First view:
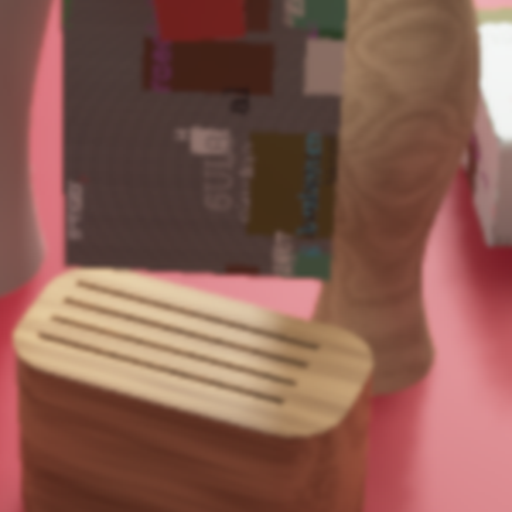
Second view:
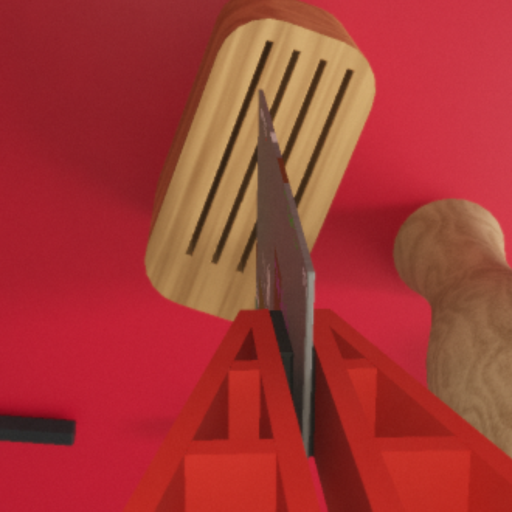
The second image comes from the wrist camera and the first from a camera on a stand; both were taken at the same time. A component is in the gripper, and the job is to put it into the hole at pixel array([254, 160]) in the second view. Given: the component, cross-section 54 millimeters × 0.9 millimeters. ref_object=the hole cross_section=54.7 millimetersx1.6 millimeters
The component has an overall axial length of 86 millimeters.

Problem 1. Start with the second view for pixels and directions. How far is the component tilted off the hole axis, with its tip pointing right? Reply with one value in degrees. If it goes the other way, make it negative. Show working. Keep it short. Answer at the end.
Tip at [258, 212]
50 mm back along its center line: [279, 327]
If it were straight, that would be at [272, 323]
The difference has a component of 6.7 px right
At about 6.13 px/mm, that's 6.7 / 6.13 = 1.1 mm
Its back end leans asin(1.1 / 50) = 1° that way, so its tip points left
Answer: -1

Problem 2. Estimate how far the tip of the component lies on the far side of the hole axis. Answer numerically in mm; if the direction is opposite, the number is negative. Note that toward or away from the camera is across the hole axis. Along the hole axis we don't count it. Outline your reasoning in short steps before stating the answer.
The second view: tip at [258, 212], hole at [254, 160]
The first view: tip at [196, 274], hole at [172, 349]
Let g be the gap along the axis, d the offset away from the second view's camera, and s the offset to the right in the second view
s ≈ -0.4 mm
In the second view it looks 10.9 mm out along the axis: 0.32 g + 0.95 d = 10.9
In the first view it looks 15.3 mm out along the axis: 0.78 g + 0.05 d + 0.63 s = 15.3
Solving: g = 19.6 mm, d = 4.9 mm
Answer: +4.9

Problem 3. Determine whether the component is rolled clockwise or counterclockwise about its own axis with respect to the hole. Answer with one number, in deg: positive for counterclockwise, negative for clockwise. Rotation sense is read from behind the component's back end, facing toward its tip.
+20
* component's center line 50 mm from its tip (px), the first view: [202, 61]
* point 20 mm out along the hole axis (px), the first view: [172, 272]
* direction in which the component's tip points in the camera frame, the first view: [-0.04, 0.76, 0.65]
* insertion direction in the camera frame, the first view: [-0.02, 0.74, 0.67]
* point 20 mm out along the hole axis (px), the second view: [257, 190]
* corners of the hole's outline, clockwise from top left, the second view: [292, 52], [298, 55], [218, 261], [211, 259]
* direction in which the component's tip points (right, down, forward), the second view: [-0.01, -0.31, 0.95]
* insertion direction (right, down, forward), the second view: [0.01, -0.29, 0.96]
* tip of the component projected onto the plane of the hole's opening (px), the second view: [255, 181]
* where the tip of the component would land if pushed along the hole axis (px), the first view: [196, 350]
